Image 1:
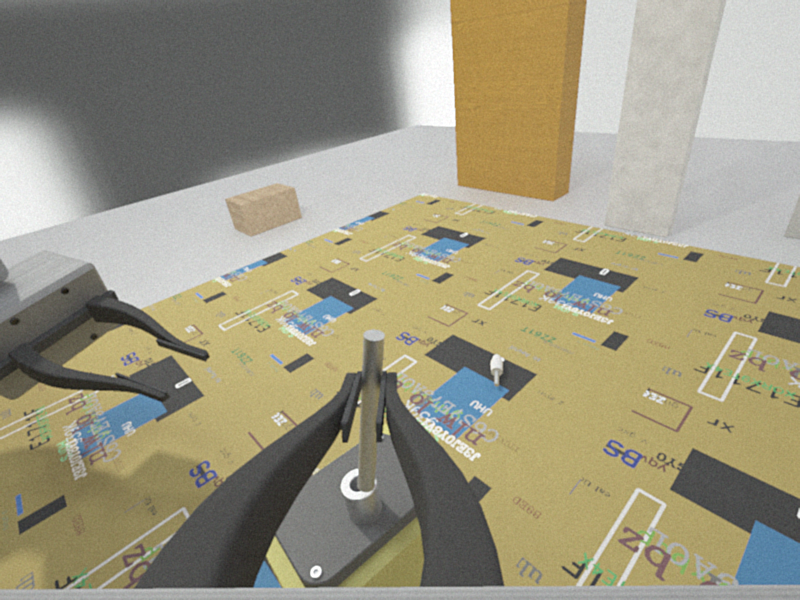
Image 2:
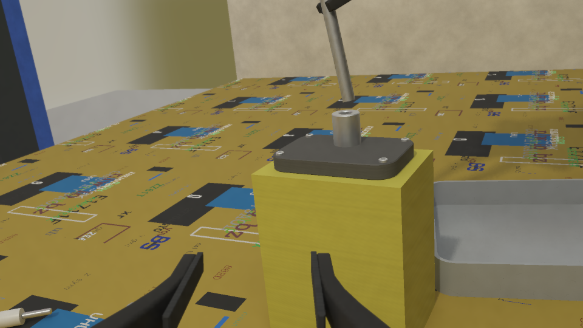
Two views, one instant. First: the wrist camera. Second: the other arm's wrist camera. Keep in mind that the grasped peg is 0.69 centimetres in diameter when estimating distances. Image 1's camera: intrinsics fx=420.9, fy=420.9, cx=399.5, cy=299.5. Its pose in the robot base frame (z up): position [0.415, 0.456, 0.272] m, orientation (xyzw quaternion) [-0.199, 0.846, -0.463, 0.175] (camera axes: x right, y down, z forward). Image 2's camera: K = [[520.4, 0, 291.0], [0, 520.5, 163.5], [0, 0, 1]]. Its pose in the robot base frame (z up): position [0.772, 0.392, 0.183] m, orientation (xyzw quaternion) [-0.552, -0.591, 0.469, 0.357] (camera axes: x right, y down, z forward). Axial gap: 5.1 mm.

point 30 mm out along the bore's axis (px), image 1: (345, 432)
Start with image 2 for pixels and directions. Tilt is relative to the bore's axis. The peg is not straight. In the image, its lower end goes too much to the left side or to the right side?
right
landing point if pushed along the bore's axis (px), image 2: (349, 109)
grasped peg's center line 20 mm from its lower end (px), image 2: (340, 64)
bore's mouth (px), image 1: (358, 483)
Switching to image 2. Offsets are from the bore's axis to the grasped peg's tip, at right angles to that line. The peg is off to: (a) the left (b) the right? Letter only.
b
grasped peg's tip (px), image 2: (349, 100)
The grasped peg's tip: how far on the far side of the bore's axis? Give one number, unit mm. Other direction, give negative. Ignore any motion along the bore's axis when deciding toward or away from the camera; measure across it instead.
+6
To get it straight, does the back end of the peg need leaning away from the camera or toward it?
Toward the camera
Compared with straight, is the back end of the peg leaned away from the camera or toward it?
Away from the camera
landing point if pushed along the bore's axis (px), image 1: (368, 493)
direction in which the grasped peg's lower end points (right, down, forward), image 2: [0.24, 0.96, 0.16]
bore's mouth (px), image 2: (345, 112)
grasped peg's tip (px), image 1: (366, 485)
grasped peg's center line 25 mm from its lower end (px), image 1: (368, 437)
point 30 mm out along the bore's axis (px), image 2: (341, 55)
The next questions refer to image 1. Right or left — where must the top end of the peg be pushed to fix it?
It must be pushed to the left.
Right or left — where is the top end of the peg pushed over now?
It is pushed over to the right.
